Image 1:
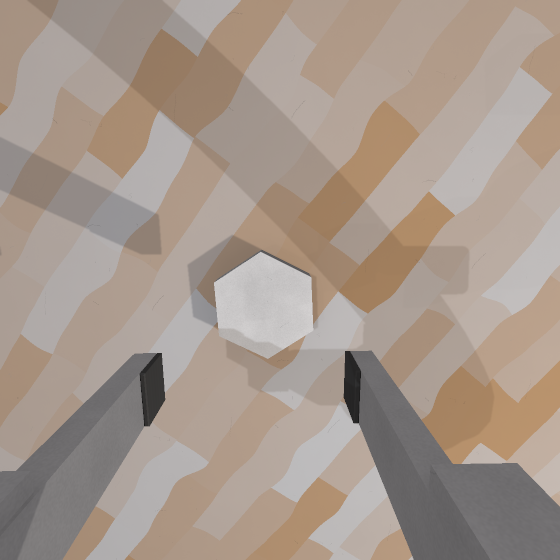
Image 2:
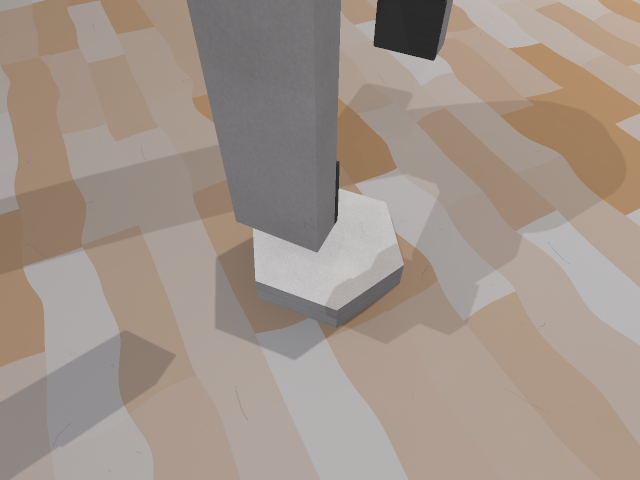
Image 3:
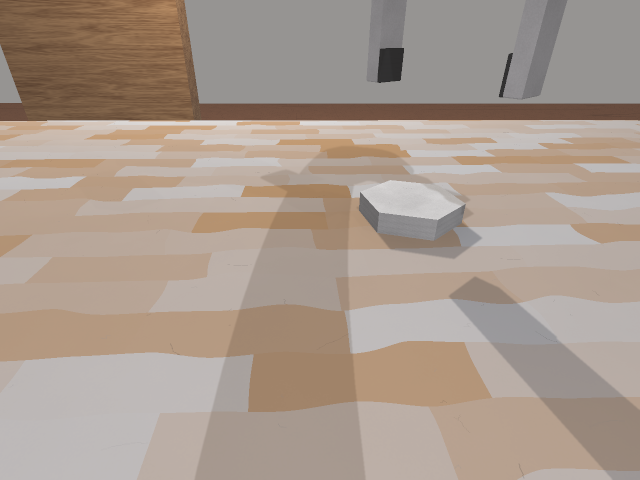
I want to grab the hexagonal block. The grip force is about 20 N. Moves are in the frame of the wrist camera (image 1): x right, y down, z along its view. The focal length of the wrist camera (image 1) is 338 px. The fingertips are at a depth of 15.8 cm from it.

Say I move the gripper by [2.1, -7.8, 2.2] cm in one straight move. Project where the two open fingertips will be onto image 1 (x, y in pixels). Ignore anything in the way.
[217, 216] and [375, 216]

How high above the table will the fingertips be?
5.1 cm

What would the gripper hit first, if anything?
Nothing

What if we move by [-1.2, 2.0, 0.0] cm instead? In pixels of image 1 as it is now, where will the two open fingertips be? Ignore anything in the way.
[139, 419] and [319, 416]

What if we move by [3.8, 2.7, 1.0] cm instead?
[248, 425] and [416, 423]
